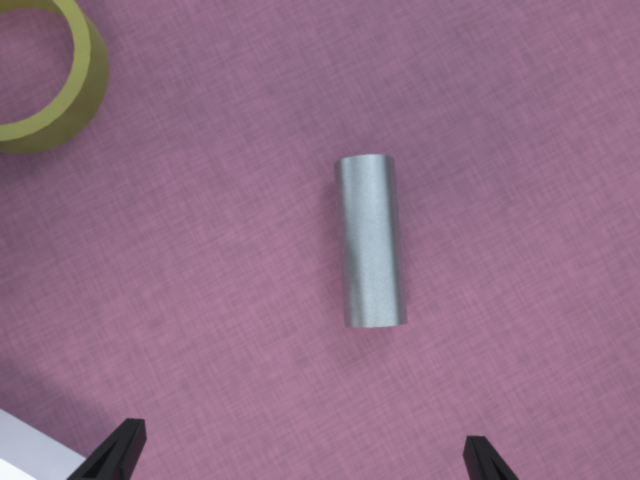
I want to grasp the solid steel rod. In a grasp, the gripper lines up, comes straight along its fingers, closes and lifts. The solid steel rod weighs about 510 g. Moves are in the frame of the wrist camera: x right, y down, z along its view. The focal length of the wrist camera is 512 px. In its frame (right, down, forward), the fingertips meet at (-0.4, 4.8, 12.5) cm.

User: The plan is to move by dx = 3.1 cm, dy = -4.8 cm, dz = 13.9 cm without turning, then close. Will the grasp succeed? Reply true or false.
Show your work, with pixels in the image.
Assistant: Open fingertips: (297, 235) and (448, 243)
Their height above the table: 1.2 cm
Way in: clear.
The fingers overlap it by 2.4 cm from their tips.
Width at the pads: 3.2 cm
Once gripped, the pads press on it about 5° from head-on.
Weight: about 510 g
Center of mass: (369, 242)
The pads can hold that.
Answer: true

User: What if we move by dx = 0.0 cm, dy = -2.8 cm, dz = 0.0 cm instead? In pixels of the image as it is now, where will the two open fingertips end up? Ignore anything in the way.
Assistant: (146, 314) and (464, 331)

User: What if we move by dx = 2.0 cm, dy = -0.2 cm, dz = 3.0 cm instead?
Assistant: (244, 385) and (500, 399)

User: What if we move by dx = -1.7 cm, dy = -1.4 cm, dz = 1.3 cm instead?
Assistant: (99, 360) and (388, 374)

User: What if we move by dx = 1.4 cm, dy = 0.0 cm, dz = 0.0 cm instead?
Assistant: (201, 429) and (519, 445)
